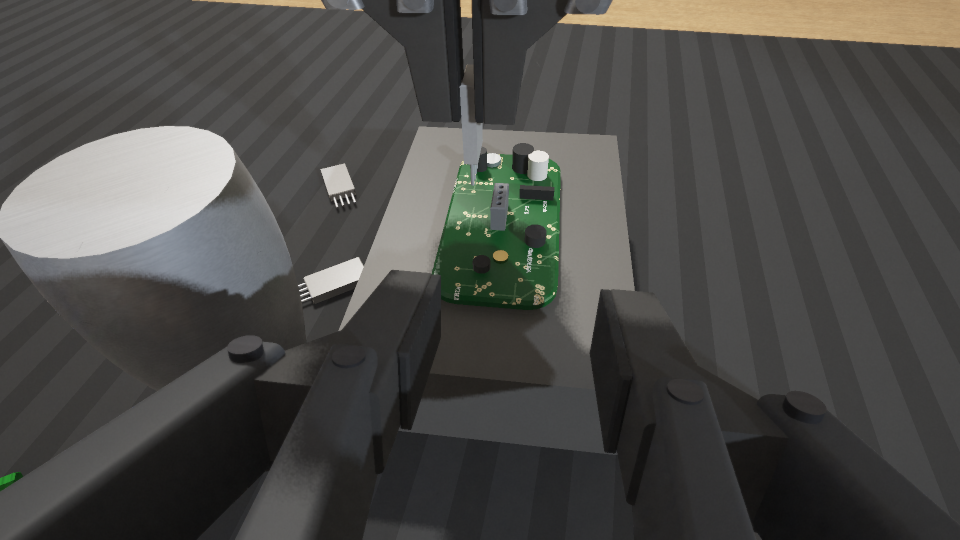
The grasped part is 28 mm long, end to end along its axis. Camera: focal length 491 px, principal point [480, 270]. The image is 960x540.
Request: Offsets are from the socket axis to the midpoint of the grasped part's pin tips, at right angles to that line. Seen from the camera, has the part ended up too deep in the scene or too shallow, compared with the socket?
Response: Too shallow
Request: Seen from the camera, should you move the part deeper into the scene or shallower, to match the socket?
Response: Deeper
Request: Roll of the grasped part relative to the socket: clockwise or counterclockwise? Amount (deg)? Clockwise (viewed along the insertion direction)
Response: 0°
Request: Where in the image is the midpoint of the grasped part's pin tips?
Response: [474, 175]
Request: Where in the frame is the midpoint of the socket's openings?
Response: [499, 194]
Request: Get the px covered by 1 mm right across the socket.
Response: 3.5
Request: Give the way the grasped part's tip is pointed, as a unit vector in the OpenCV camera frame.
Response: [0.02, 0.69, 0.73]
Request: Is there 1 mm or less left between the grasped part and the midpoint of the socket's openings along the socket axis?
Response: No
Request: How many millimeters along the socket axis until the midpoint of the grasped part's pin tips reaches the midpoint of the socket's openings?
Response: 8 mm
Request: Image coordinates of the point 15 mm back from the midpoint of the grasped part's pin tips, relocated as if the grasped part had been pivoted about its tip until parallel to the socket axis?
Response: [472, 126]
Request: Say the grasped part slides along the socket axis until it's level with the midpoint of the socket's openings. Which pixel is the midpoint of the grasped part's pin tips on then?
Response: [475, 198]
